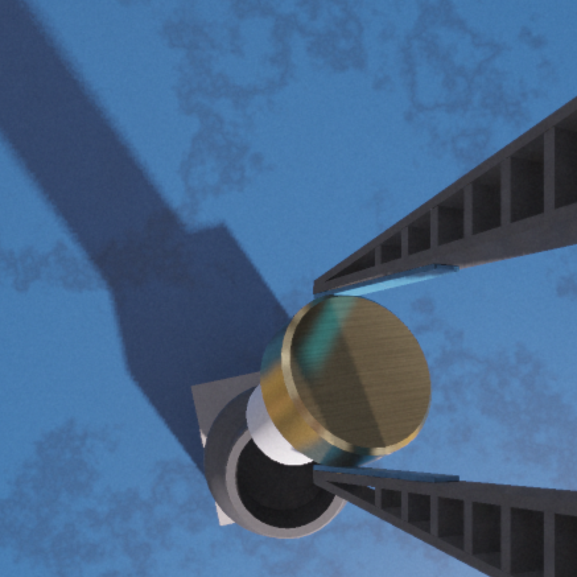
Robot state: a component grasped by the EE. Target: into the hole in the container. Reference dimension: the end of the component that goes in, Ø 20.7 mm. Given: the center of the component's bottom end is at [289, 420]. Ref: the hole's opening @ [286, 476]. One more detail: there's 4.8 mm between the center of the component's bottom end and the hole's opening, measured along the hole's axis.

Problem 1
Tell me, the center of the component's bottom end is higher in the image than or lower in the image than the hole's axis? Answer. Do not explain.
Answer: higher
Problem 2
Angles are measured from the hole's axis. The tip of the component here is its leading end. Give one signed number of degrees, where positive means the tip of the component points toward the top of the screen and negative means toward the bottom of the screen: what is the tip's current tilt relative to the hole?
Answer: -18
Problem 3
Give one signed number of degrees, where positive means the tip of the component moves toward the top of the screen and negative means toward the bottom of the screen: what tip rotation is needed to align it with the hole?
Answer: 18
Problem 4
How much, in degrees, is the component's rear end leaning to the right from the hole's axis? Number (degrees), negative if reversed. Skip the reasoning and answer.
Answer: 24
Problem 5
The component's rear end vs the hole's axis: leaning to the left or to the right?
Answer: right
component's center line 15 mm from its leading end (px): [324, 396]
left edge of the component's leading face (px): [246, 414]
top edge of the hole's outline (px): [286, 424]
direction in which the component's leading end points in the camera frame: [-0.39, 0.29, 0.87]
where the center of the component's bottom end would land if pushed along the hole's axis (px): [288, 419]
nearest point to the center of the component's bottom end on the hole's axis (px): [287, 478]
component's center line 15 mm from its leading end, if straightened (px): [291, 422]
